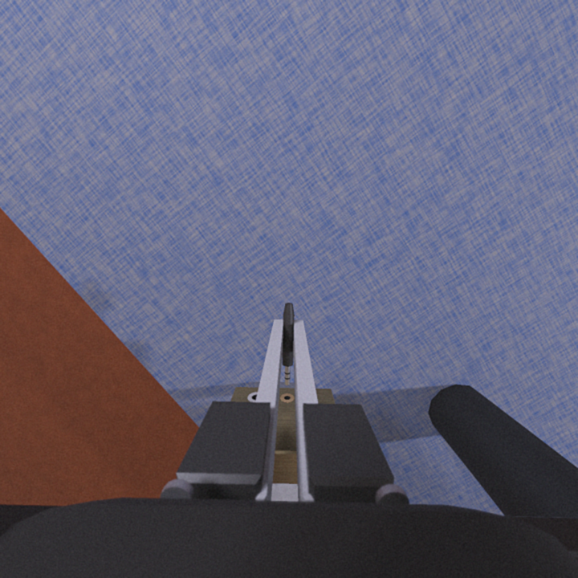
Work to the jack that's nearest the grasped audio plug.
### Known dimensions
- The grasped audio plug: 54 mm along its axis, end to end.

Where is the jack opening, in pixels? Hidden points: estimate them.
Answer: (287, 397)
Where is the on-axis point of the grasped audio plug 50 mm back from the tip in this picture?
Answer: (288, 309)
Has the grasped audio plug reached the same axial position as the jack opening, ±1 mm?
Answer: no
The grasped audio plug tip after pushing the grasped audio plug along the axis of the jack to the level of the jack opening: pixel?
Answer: (286, 397)
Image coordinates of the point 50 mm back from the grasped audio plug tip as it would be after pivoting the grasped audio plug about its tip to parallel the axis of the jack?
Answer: (288, 310)
